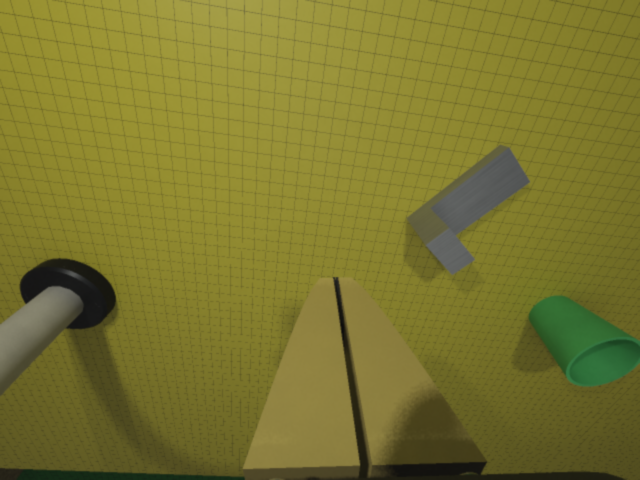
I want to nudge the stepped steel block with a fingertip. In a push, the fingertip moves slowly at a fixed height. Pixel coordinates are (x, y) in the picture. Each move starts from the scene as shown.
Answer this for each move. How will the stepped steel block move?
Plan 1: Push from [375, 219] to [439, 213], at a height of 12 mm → It slides, and turns counterclockwise by about 10° (seen from above).
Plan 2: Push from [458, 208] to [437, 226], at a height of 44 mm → It slides, and turns counterclockwise by about 15° (seen from above).
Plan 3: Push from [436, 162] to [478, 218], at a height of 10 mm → It slides, and turns clockwise by about 55° (seen from above).
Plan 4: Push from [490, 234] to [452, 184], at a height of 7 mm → It slides, and turns counterclockwise by about 55° (seen from above).
